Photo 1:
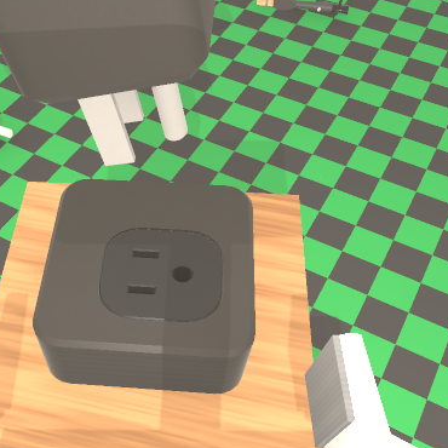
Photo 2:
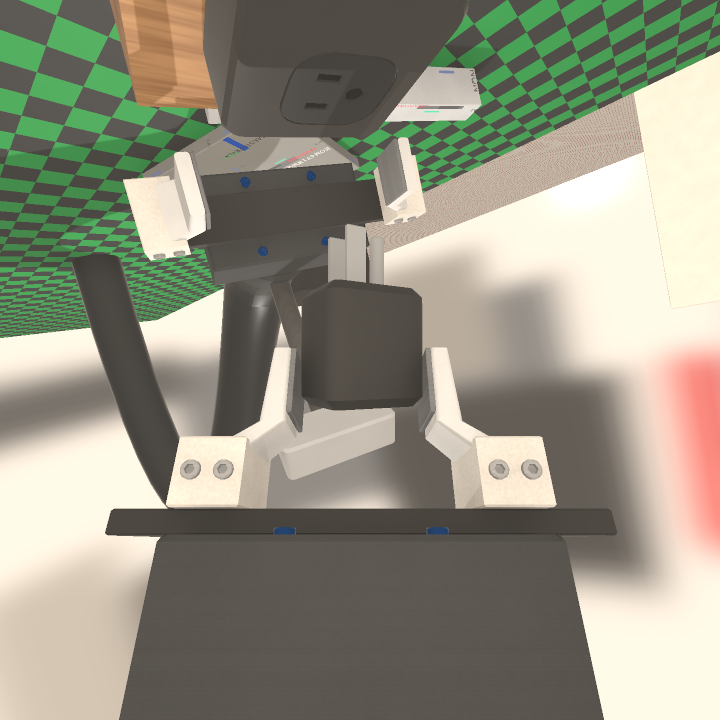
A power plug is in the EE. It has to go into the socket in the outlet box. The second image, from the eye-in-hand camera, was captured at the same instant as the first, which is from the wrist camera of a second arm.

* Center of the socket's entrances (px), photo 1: (161, 272)
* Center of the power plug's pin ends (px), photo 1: (149, 138)
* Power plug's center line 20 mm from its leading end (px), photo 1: (119, 43)
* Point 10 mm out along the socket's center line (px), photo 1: (162, 248)
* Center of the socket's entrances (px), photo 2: (337, 94)
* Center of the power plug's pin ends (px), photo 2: (360, 235)
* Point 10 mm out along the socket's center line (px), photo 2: (345, 126)
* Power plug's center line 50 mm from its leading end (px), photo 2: (360, 392)
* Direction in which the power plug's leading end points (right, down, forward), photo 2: [0.00, -1.00, 0.03]
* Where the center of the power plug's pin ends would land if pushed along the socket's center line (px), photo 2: (328, 94)
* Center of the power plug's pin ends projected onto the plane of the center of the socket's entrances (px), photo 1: (150, 272)

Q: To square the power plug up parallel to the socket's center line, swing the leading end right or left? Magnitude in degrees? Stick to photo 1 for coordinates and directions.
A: Left, 14 degrees

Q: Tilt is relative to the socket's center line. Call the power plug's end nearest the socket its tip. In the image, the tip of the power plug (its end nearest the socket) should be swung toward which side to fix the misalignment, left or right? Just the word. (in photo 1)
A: left

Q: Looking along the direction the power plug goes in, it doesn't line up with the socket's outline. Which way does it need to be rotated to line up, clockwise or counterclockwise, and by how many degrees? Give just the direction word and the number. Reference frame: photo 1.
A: counterclockwise 3

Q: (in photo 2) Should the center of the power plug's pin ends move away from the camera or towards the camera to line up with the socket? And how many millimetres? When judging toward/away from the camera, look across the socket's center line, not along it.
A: Away, 1 mm
